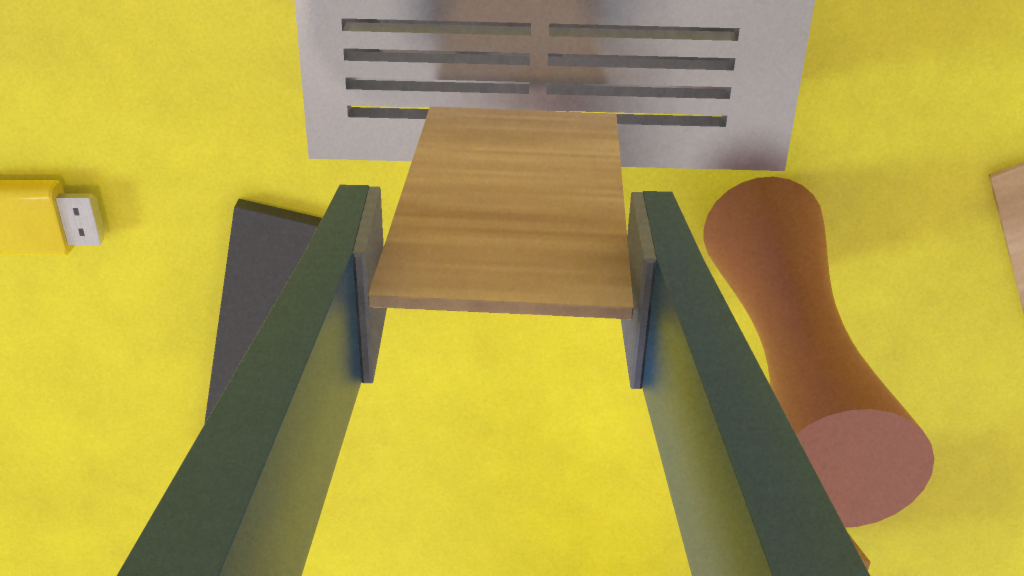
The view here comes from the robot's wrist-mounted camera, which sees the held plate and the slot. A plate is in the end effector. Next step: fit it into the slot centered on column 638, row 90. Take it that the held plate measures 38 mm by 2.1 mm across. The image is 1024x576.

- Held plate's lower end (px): (522, 114)
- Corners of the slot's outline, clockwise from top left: (546, 82), (731, 87), (729, 99), (546, 94)
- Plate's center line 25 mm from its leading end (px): (516, 163)
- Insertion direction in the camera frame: [0.02, -0.54, 0.84]
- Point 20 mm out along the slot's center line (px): (647, 129)
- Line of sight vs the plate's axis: 21 degrees
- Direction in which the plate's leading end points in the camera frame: [0.06, -0.51, 0.86]
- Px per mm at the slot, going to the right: 4.8
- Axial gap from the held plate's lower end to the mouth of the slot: 8.6 mm
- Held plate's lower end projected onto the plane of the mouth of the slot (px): (523, 98)
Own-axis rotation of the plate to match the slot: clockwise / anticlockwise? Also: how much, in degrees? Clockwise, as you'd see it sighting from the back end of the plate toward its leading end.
0 degrees
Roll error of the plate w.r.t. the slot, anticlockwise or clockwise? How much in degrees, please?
0 degrees
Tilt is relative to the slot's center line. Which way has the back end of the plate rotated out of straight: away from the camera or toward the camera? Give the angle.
Toward the camera, 2°
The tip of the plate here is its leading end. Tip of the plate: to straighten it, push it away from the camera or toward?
Toward
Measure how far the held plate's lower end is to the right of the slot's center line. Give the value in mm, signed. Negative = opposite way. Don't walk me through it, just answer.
-24.3
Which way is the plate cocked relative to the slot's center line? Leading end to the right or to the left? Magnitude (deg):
2 degrees right
